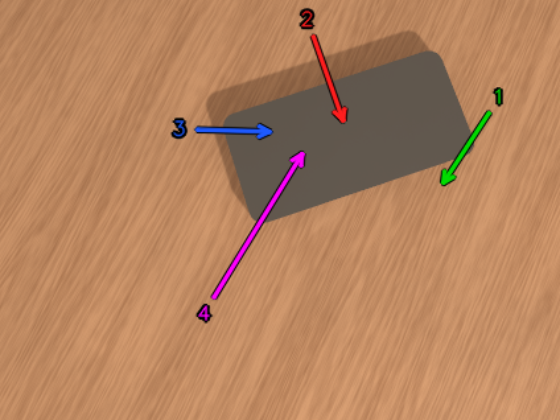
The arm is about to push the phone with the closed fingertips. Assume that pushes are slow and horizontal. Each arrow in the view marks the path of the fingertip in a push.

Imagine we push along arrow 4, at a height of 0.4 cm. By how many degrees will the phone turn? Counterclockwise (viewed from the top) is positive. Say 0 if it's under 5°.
-11
